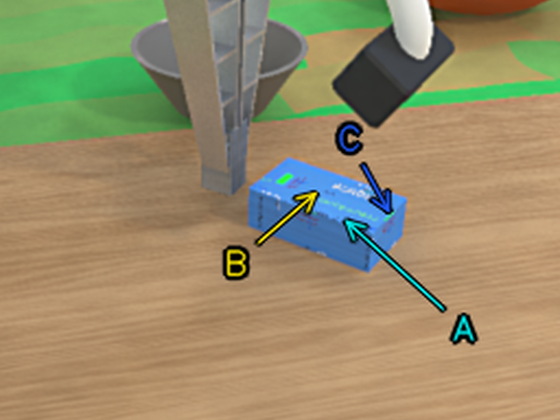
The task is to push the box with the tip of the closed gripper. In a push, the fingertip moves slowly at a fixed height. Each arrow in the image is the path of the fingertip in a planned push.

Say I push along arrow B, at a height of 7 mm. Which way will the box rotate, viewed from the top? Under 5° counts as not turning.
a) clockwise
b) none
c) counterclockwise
a
